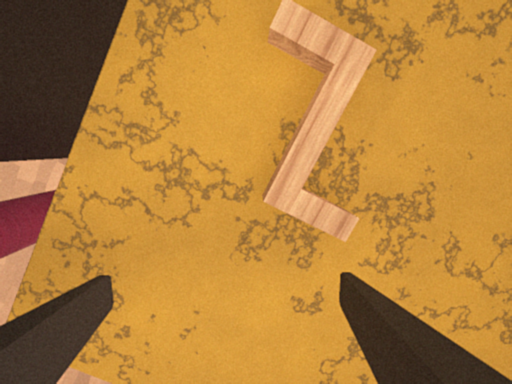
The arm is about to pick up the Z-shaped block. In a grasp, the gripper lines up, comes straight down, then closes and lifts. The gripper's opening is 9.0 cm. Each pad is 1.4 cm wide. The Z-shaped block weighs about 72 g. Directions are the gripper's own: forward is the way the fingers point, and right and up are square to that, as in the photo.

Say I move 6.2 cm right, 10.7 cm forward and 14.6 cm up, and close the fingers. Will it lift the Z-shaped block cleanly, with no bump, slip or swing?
No

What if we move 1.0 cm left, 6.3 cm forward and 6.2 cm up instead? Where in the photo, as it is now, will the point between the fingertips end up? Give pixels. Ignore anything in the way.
[218, 136]

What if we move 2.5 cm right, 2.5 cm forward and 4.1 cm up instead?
[282, 178]

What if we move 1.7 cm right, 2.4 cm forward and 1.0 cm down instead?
[266, 280]

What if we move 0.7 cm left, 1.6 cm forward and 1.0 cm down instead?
[215, 289]

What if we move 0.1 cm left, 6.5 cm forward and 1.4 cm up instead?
[234, 213]

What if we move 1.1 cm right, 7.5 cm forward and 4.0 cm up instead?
[252, 170]
